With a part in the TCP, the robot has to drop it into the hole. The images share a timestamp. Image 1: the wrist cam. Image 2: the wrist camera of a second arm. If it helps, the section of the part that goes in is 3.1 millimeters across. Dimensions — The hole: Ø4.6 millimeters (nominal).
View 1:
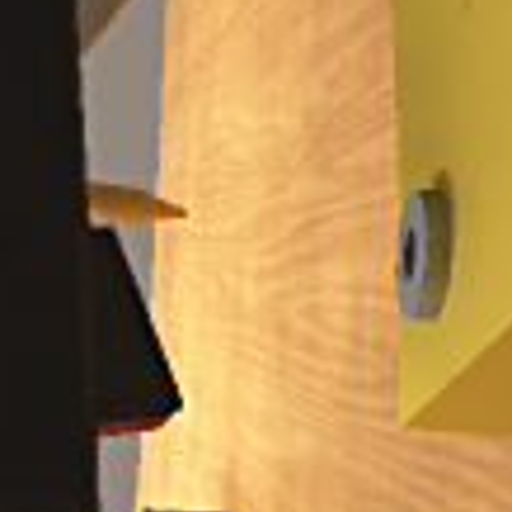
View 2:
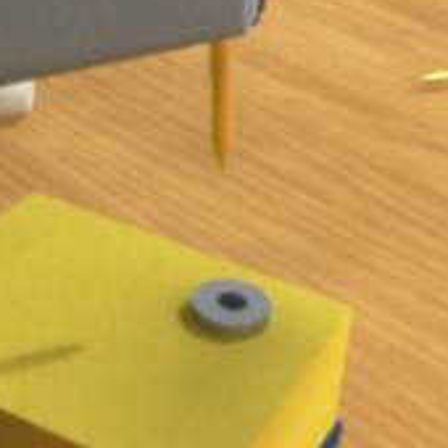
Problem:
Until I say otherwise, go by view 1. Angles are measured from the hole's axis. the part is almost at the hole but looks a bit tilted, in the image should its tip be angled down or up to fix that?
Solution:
its tip should be angled up.

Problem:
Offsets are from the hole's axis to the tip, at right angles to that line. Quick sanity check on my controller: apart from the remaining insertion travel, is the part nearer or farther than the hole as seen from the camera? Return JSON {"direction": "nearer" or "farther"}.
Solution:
{"direction": "nearer"}

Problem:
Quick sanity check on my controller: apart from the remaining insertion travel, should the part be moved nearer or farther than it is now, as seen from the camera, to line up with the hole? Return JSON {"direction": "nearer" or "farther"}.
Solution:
{"direction": "farther"}

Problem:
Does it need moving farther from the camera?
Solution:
Yes.

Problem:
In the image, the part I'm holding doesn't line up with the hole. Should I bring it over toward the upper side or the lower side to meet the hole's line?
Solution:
lower

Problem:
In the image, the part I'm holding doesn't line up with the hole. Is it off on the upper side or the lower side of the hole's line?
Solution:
upper

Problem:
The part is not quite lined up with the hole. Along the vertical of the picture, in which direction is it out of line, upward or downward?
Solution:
Upward
